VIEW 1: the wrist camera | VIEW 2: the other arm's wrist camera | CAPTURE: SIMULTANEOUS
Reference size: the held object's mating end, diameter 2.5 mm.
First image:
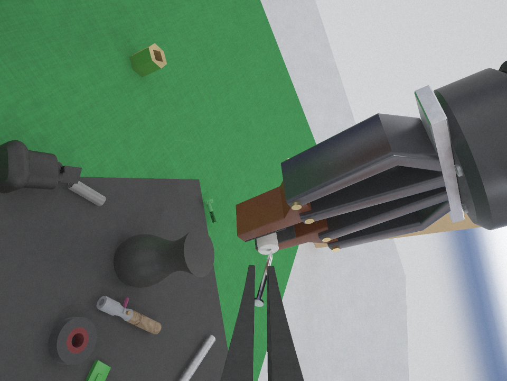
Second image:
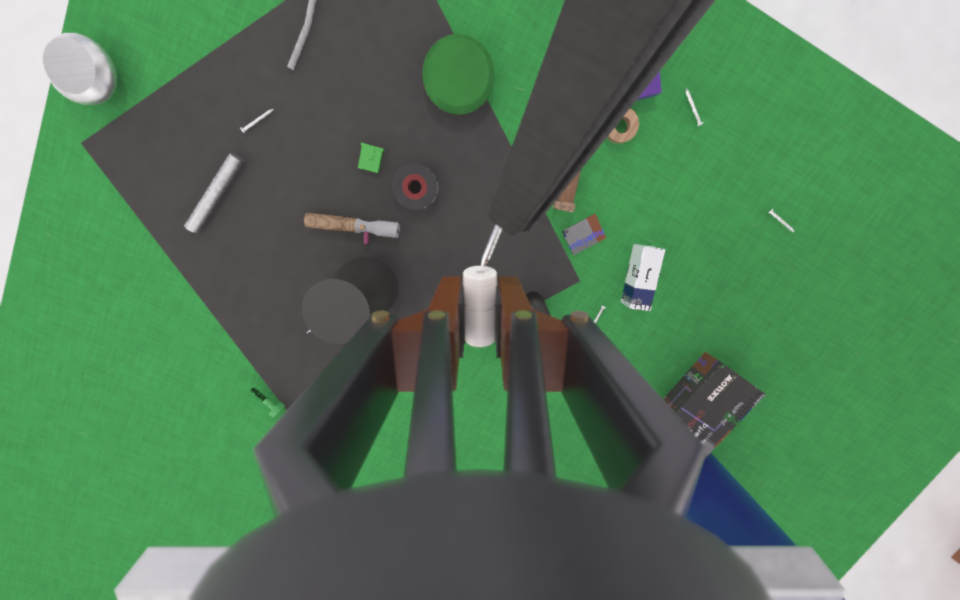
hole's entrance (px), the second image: (479, 271)
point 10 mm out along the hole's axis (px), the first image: (271, 267)
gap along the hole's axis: 2 mm
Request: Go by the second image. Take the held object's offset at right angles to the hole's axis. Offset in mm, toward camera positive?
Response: 2 mm
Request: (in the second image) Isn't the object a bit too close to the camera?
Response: Yes
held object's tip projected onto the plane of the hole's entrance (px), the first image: (271, 248)
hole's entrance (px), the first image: (268, 250)
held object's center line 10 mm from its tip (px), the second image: (493, 240)
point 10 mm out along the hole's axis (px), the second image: (479, 242)
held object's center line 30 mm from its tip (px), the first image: (258, 300)
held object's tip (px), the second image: (481, 269)
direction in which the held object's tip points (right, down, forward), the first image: [0.24, -0.62, 0.75]
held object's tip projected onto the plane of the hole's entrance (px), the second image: (481, 273)
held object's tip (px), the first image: (271, 251)
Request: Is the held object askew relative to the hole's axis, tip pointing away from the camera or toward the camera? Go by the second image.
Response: toward
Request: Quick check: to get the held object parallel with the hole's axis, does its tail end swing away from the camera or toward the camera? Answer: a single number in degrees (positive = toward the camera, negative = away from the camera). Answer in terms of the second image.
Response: 12
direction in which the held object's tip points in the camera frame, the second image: [-0.38, 0.89, 0.25]
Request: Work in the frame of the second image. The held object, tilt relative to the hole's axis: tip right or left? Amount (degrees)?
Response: left, 22°
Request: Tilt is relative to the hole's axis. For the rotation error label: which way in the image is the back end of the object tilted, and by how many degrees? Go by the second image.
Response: Right, 22°
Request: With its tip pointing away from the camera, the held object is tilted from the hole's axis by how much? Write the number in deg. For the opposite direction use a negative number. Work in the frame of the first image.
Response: 17
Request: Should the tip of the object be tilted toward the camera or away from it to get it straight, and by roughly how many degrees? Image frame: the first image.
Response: Toward the camera, 17°
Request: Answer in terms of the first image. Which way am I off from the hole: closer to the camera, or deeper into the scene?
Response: Closer to the camera.
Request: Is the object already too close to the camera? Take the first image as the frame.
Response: Yes
